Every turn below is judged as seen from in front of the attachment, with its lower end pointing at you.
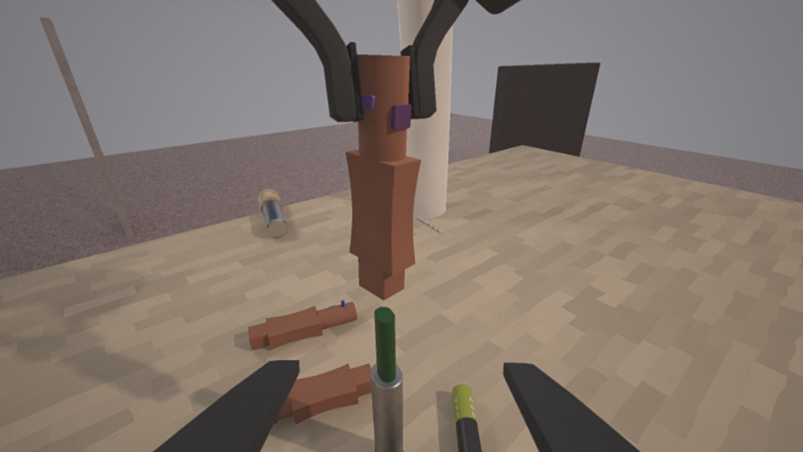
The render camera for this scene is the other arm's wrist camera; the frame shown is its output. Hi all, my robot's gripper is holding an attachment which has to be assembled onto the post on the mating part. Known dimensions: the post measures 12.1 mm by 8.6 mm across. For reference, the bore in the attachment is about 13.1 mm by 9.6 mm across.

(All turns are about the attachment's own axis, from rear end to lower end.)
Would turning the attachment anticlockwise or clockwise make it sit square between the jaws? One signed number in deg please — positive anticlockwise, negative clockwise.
19.5
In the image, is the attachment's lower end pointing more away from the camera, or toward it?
away
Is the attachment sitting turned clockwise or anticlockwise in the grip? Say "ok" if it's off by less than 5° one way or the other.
clockwise
